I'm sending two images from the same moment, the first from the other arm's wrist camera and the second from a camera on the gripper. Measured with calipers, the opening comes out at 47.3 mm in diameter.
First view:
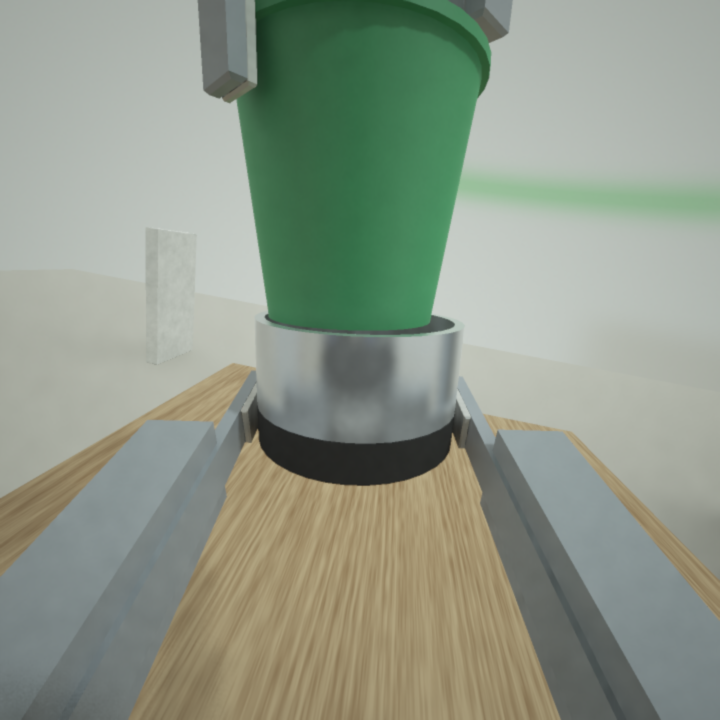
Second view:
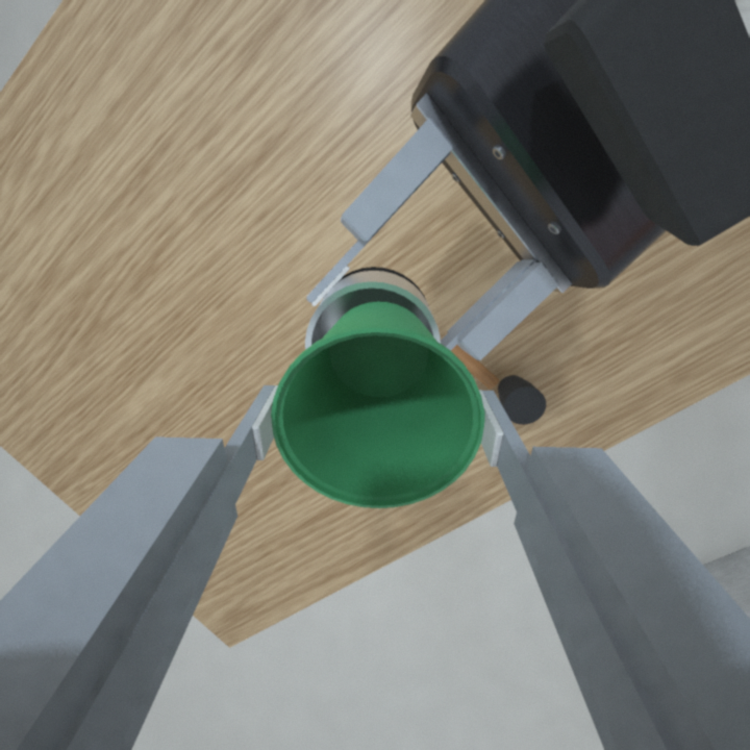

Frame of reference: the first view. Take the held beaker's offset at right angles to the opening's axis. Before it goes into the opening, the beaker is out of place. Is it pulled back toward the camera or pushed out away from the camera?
Pulled back
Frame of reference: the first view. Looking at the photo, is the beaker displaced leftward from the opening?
Yes
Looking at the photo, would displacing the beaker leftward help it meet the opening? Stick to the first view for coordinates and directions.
No
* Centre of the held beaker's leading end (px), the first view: [349, 316]
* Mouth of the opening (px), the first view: [359, 317]
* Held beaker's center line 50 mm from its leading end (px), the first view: [357, 86]
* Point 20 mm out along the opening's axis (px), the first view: [363, 234]
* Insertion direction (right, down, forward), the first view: [-0.04, 0.97, 0.25]
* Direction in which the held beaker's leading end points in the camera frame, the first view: [-0.04, 0.97, 0.25]
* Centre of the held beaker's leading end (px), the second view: [379, 352]
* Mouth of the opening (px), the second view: [372, 349]
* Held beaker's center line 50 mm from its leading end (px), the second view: [377, 425]
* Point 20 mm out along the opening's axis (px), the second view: [371, 372]
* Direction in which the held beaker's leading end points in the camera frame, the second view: [0.02, -0.43, 0.90]
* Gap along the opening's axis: 0.2 mm
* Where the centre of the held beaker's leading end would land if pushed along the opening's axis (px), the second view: [379, 352]
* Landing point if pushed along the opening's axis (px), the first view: [349, 317]
